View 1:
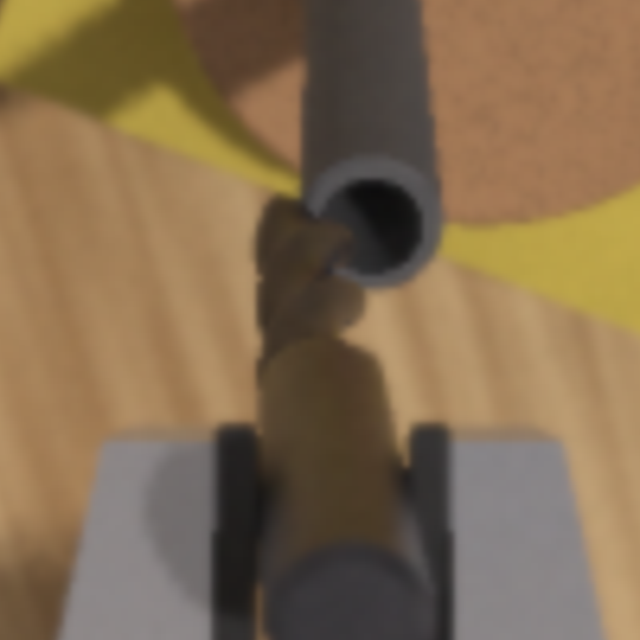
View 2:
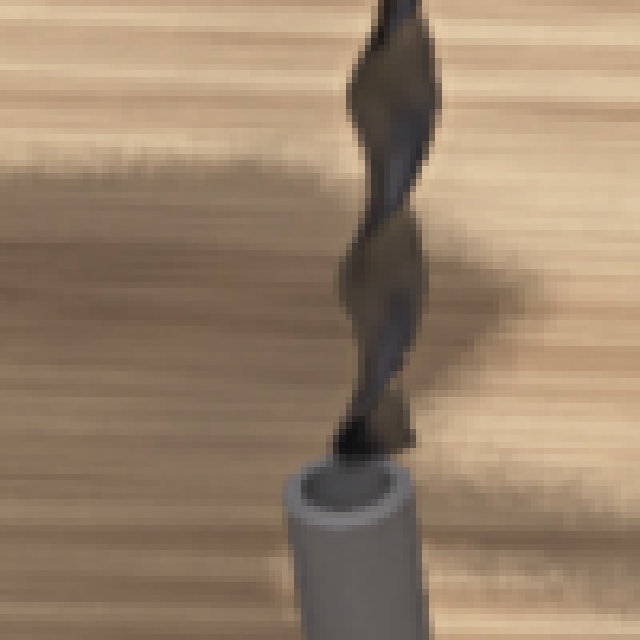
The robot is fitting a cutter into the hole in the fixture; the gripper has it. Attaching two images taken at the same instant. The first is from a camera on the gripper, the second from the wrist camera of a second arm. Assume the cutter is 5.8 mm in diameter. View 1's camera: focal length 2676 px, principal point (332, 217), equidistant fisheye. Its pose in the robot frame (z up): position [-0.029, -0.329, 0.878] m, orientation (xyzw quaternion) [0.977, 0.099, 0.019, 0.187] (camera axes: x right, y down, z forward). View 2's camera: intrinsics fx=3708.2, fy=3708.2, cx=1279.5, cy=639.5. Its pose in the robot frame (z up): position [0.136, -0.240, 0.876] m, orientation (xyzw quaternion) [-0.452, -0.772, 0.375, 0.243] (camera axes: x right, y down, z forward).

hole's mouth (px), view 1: (371, 227)
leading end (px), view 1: (302, 234)
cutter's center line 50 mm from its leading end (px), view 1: (332, 477)
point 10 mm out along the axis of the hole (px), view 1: (373, 295)
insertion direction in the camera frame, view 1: [0.00, -0.37, 0.93]
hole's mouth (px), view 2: (347, 484)
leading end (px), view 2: (371, 445)
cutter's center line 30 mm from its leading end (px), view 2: (394, 74)
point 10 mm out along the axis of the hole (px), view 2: (329, 357)
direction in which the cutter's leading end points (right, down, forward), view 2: [-0.21, 0.73, 0.66]
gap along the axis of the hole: 1 mm
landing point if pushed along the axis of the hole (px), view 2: (372, 452)
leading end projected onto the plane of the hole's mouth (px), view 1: (302, 230)

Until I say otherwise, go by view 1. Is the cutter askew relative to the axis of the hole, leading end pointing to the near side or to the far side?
far side

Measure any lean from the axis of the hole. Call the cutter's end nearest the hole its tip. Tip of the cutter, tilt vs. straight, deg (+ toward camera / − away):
-10.9°

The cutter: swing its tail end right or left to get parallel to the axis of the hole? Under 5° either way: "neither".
neither

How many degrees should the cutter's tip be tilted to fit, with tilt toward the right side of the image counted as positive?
2.0°

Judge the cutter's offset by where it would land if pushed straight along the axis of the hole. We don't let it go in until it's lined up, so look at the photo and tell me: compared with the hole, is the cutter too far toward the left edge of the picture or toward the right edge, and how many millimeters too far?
Toward the left edge, 4 mm

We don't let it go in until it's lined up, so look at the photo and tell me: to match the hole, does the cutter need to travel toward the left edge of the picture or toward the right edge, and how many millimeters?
Toward the right edge, 4 mm

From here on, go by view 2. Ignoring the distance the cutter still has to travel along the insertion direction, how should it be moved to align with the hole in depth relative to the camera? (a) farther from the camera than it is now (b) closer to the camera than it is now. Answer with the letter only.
b

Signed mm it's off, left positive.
-2 mm

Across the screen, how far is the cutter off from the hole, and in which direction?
2 mm to the right
